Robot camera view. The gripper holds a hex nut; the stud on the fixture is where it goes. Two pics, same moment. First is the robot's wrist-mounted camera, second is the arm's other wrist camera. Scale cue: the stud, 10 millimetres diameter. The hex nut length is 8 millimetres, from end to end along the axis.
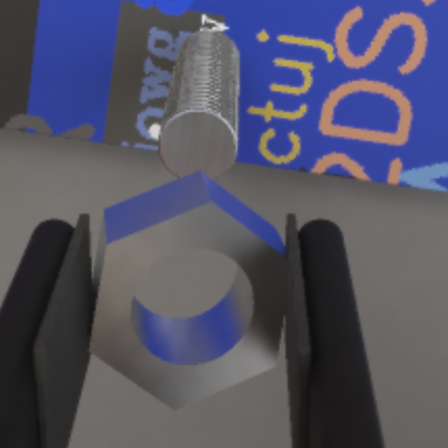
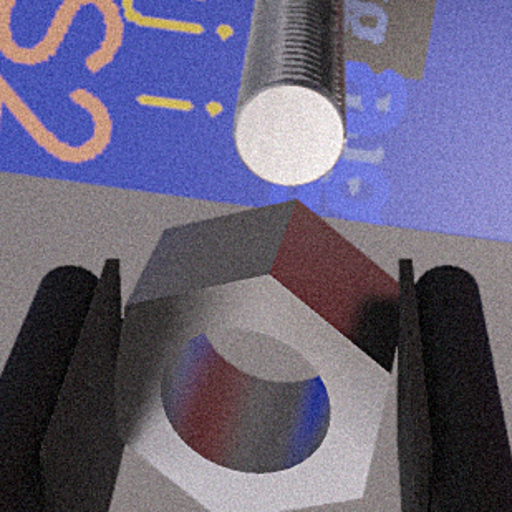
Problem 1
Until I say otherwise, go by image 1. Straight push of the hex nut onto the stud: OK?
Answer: No. Swing the hex nut's tail end 9° left and 6° away from the camera, pivoting on its leading end. Then push it straight on.
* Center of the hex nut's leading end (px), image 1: [182, 265]
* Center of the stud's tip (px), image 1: [197, 146]
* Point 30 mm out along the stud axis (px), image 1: [181, 273]
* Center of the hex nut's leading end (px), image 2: [275, 315]
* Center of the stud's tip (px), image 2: [289, 135]
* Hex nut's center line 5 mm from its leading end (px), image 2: [258, 364]
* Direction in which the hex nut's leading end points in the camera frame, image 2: [0.17, -0.33, 0.93]
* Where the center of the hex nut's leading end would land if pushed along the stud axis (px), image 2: [290, 135]
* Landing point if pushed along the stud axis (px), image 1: [197, 146]
